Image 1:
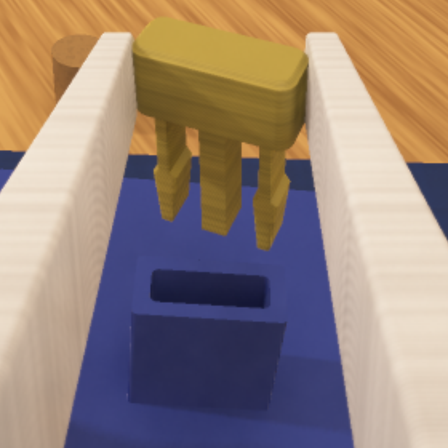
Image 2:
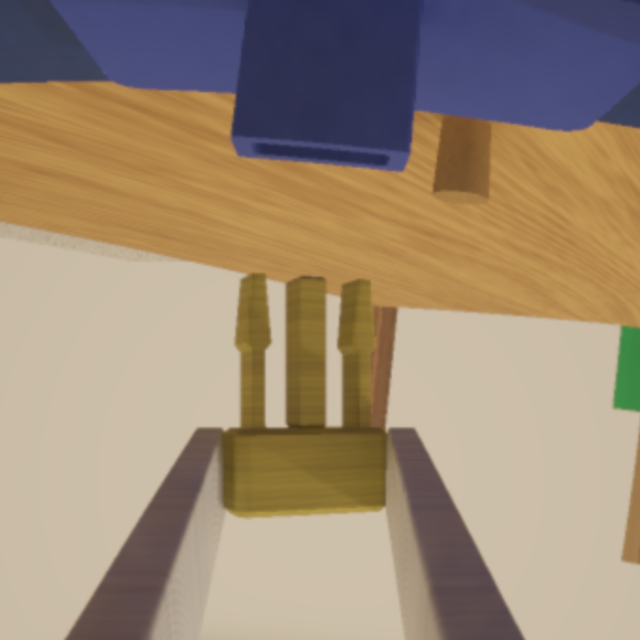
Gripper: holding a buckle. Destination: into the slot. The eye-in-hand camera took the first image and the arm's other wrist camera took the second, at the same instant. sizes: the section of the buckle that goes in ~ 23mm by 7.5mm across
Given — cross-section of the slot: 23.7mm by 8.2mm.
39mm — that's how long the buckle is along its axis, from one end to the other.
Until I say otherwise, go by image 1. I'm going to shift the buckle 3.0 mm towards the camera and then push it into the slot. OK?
Not yet. That move goes the wrong way. Tilt the buckle's tail end 6 degrees right and 3 degrees away from the camera, pivoting on its tip. Twist it 22 degrees counterclockwise, as seen from its tail end. Shift the buckle 3.0 mm away from the camera. Then push it straight in.

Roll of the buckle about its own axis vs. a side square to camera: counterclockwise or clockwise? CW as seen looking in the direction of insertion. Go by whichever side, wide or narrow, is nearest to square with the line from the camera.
clockwise

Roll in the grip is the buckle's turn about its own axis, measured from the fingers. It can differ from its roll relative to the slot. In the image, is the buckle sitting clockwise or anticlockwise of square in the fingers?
clockwise

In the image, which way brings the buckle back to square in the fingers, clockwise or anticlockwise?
anticlockwise

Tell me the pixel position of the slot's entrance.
(210,288)

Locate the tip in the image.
(222,219)

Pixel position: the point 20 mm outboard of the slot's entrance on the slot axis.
(219,217)

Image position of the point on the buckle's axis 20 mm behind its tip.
(220,138)

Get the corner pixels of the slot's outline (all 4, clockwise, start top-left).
(152,268), (269,276), (270,308), (149,301)

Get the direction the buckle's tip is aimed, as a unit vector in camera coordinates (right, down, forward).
[0.00, 0.77, 0.64]

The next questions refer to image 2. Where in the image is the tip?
(305,278)

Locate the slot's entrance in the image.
(320,154)

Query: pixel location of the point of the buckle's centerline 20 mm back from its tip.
(305,398)

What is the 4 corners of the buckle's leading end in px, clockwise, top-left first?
(239,279), (253,272), (371,279), (353,285)

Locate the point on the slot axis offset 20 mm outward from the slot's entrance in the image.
(308,266)

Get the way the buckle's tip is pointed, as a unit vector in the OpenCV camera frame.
[0.00, -1.00, -0.08]

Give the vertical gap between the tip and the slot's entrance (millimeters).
22.5

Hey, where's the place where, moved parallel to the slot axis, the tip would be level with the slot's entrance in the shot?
(318,149)

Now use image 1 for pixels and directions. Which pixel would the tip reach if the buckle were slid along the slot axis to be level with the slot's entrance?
(211,300)

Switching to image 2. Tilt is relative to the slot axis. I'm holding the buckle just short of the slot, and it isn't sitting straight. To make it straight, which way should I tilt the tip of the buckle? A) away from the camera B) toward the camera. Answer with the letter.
B

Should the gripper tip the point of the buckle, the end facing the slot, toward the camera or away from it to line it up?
Toward the camera

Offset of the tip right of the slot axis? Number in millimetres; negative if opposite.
-0.3
